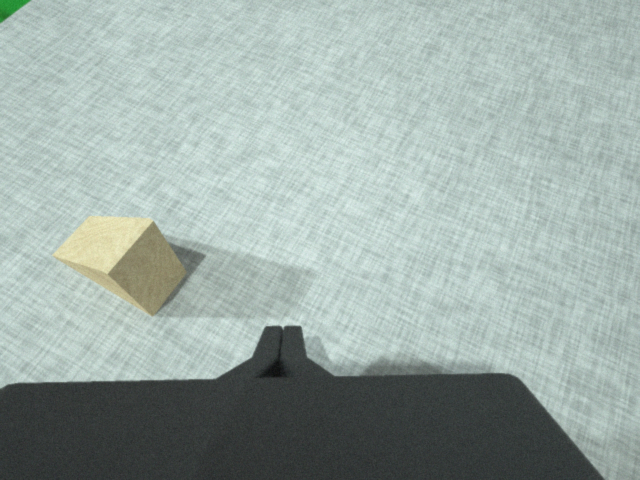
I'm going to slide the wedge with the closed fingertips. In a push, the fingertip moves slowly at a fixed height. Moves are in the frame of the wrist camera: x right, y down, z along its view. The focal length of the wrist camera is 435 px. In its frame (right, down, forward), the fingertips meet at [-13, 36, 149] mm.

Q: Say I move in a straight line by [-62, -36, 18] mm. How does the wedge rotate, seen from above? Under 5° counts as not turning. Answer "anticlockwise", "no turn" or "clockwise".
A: anticlockwise

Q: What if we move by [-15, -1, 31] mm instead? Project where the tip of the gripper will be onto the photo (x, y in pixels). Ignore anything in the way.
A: [254, 325]

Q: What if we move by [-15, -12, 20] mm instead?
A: [248, 301]

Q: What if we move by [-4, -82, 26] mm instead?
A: [279, 127]
